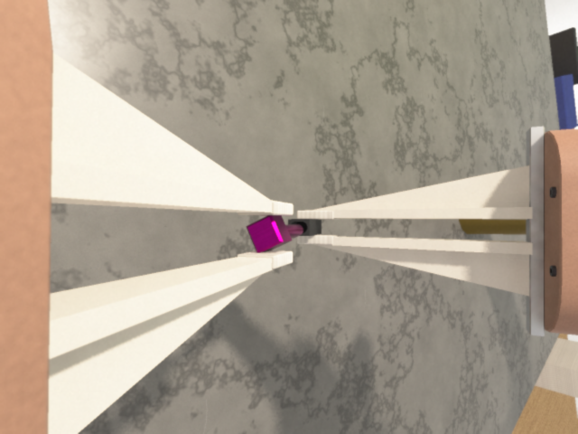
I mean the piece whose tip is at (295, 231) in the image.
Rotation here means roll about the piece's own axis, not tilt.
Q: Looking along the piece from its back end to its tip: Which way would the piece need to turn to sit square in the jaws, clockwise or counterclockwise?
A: Clockwise

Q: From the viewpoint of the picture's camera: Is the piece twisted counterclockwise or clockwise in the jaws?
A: Counterclockwise

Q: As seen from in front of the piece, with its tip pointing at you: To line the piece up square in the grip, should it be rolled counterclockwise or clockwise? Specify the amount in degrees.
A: Counterclockwise, 25°
